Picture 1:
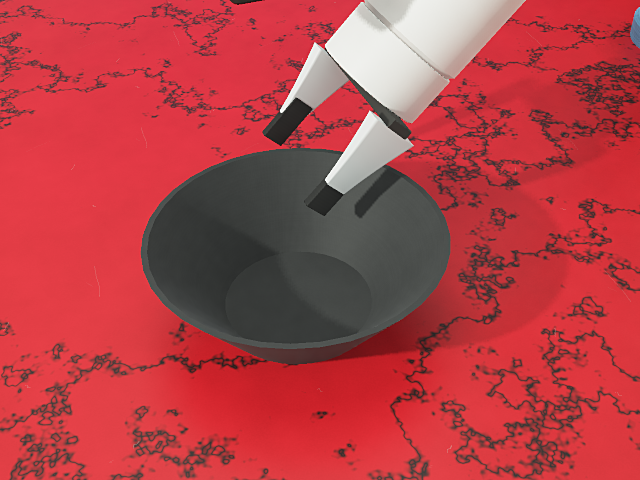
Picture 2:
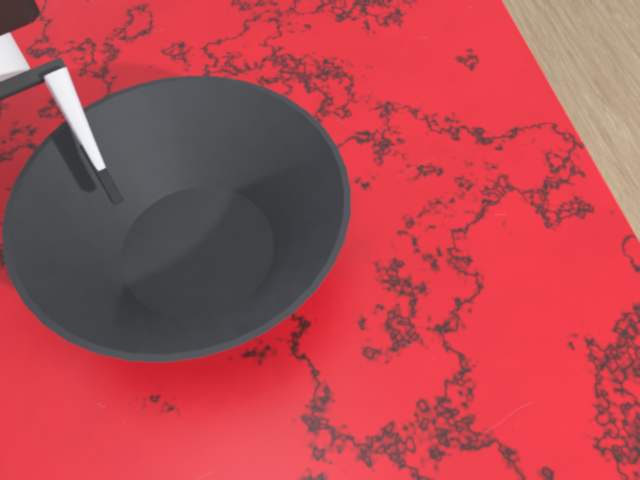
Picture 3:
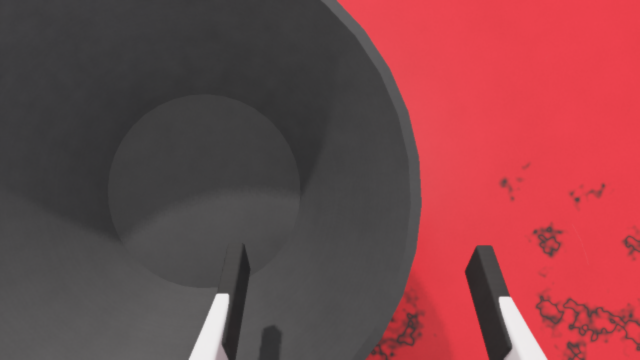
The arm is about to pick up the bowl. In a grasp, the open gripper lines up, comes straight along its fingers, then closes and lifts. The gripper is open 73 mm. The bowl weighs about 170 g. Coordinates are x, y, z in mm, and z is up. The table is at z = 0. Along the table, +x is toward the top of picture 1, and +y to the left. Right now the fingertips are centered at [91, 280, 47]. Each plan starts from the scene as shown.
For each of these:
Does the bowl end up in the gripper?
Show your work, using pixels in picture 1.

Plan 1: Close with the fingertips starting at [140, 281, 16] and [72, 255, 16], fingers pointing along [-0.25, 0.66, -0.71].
Open fingertips: [293, 167] and [332, 231]
Their height above the table: 16 mm
Way in: a finger hits the bowl at [397, 171].
Answer: No

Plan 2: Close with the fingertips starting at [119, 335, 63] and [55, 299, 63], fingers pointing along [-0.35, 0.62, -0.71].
Open fingertips: [204, 127] and [255, 187]
Their height above the table: 63 mm
Way in: clear.
Between the pads: nothing. They close 6 mm short of it.
Answer: No
